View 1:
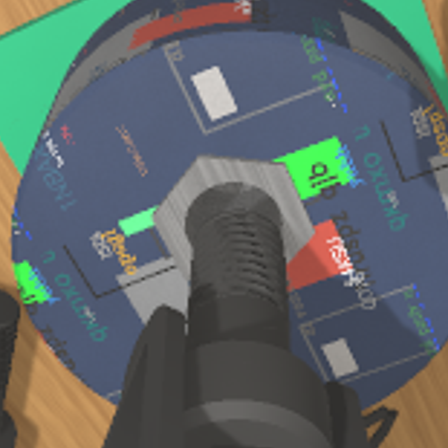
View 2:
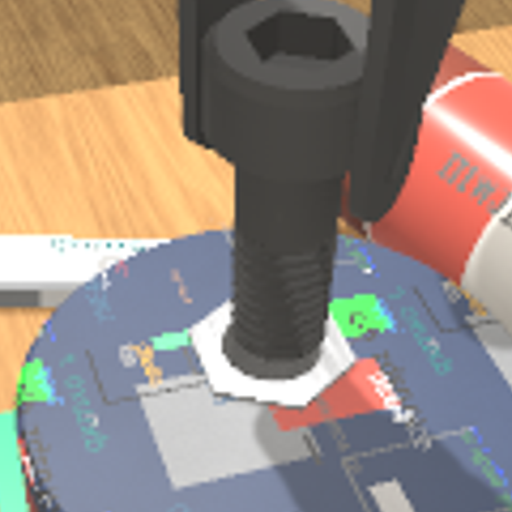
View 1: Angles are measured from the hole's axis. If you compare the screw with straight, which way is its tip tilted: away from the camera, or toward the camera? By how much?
Toward the camera, 2.2 degrees
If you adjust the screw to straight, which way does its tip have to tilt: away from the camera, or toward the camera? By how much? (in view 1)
Away from the camera, 2.2 degrees
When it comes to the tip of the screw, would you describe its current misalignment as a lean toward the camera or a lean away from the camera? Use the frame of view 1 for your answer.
Toward
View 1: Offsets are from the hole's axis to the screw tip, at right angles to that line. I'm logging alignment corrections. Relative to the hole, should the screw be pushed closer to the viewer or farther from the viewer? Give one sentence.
It should be pushed closer to the viewer.
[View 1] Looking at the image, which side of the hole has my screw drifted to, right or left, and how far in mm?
Right, 1.0 mm
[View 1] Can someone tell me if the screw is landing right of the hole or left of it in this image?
It's landing right of it.
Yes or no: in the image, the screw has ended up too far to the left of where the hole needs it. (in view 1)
No
